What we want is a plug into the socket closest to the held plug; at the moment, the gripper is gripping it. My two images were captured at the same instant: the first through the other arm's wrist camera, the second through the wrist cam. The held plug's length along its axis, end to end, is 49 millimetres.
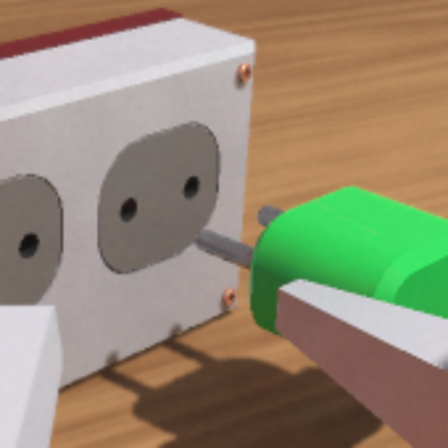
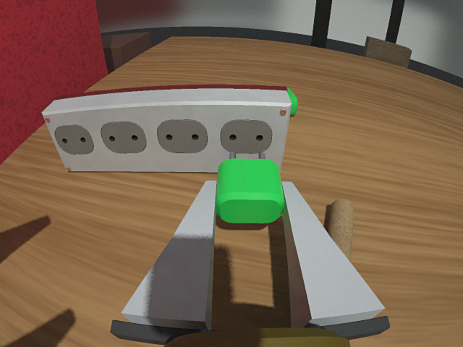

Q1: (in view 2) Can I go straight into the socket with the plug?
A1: Yes. It's lined up and straight, so slide it straight in.
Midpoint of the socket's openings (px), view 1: (160, 198)
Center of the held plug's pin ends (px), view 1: (232, 226)
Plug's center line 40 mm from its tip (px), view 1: (396, 290)
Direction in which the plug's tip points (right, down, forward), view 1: [-0.80, -0.33, 0.50]
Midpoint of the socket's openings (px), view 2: (246, 137)
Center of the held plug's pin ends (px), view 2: (247, 154)
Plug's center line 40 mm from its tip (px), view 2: (249, 199)
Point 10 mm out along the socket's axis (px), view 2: (246, 145)
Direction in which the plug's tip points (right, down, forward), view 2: [0.01, -0.69, 0.72]
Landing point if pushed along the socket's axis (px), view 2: (246, 137)
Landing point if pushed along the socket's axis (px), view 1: (160, 198)
